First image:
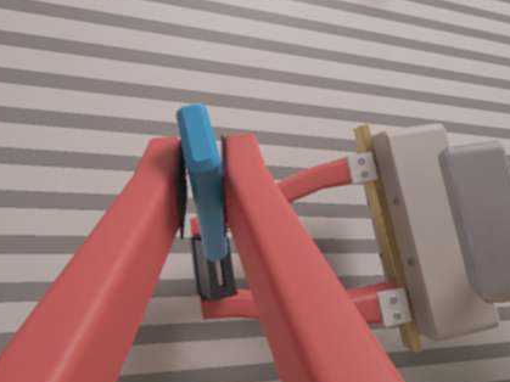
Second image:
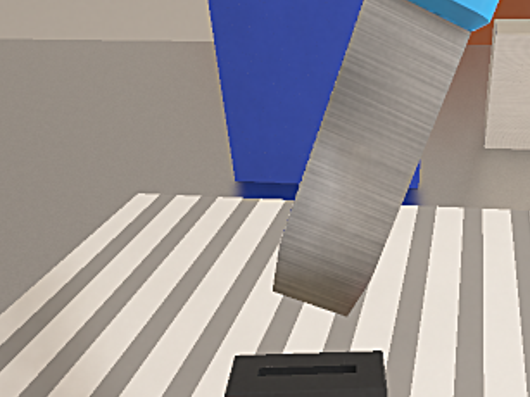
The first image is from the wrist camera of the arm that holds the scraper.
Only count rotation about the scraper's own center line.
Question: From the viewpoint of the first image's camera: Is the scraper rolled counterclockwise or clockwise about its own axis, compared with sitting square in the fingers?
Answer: counterclockwise
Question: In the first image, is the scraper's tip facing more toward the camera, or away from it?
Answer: away
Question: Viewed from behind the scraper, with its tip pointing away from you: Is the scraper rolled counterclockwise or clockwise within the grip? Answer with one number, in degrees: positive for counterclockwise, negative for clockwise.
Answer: 12
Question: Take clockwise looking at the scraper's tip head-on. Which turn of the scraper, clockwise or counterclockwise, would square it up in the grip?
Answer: counterclockwise
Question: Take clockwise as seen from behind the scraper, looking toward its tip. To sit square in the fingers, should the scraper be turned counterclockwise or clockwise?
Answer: clockwise
